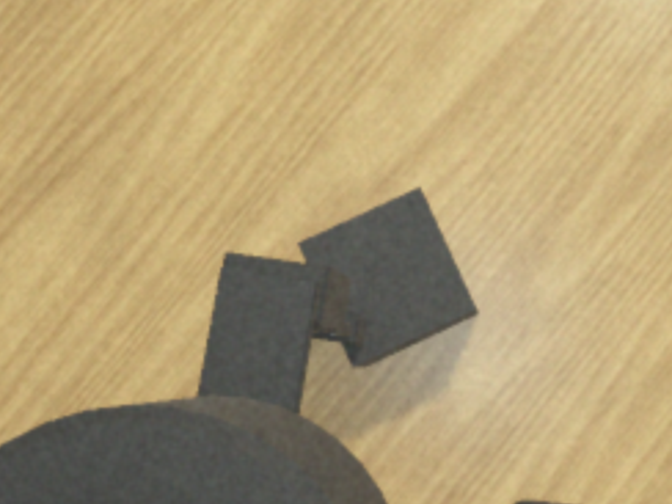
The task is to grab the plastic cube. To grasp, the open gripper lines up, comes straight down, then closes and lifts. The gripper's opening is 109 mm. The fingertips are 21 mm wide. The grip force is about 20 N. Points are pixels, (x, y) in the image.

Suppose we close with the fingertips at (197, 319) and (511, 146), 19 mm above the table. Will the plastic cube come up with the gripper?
Yes
